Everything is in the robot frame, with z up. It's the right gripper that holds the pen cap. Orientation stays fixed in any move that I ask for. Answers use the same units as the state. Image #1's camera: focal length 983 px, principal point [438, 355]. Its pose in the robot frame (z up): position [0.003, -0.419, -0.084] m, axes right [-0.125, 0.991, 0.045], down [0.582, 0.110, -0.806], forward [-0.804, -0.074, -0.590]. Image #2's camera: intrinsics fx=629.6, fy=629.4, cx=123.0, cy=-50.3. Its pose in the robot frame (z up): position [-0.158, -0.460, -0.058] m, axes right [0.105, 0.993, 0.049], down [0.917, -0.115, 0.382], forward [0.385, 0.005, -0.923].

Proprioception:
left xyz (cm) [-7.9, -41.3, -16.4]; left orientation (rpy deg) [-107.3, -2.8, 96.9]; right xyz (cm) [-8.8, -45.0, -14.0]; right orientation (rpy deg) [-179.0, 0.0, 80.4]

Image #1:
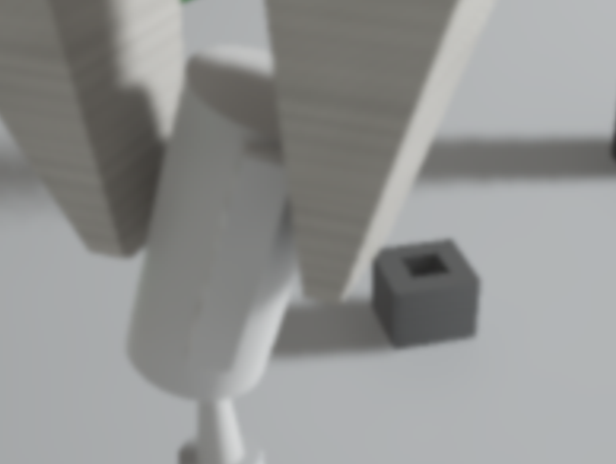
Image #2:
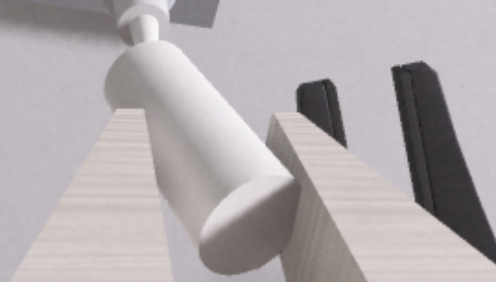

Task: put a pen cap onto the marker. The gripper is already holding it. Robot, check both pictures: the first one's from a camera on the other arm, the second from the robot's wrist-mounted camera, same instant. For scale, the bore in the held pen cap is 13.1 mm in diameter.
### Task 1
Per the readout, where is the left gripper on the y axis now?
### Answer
-41.3 cm

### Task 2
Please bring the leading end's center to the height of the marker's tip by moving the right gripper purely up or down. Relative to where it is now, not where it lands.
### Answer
[0.0, 0.0, -0.6]

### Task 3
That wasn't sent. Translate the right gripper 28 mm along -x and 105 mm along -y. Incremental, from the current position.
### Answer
[-2.8, -10.5, 0.0]
